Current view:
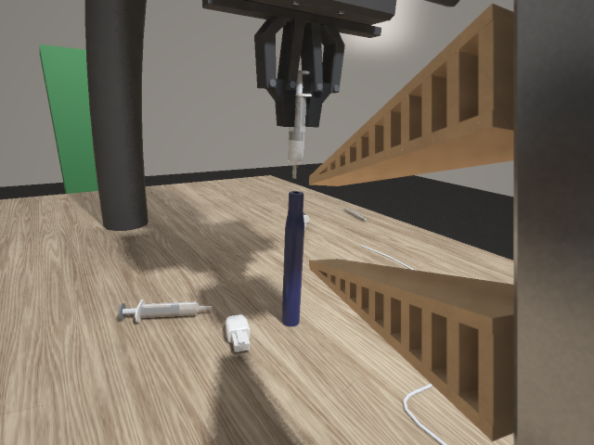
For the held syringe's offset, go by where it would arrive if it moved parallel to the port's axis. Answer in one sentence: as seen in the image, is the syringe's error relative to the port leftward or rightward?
Its error is leftward.
